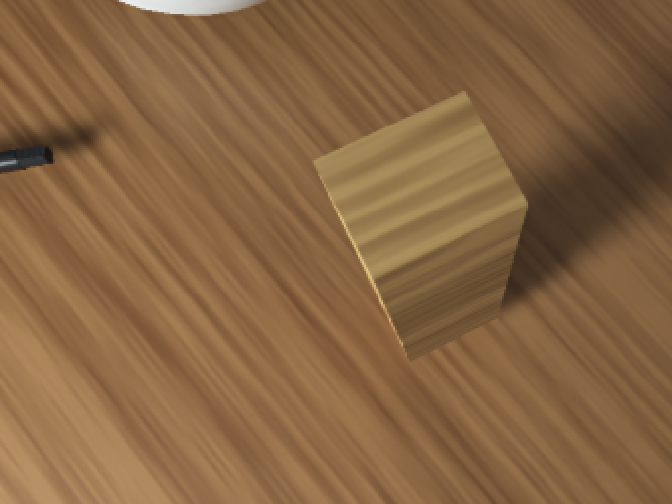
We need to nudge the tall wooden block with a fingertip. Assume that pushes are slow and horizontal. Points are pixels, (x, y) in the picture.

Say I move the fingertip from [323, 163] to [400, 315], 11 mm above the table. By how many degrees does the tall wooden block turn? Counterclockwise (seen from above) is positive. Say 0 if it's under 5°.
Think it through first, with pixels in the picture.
In the picture, it goes mostly down.
The center of mass is at [430, 261]. Projected to the push's height, it's at [435, 297].
The push's line passes left of the center of mass.
Pushing down, left of the center of mass, turns it counterclockwise.
Answer: 41
